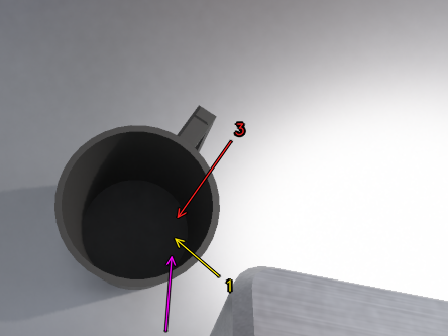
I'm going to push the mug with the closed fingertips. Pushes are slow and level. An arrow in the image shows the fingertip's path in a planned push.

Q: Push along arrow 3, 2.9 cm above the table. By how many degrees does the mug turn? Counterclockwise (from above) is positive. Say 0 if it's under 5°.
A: -19
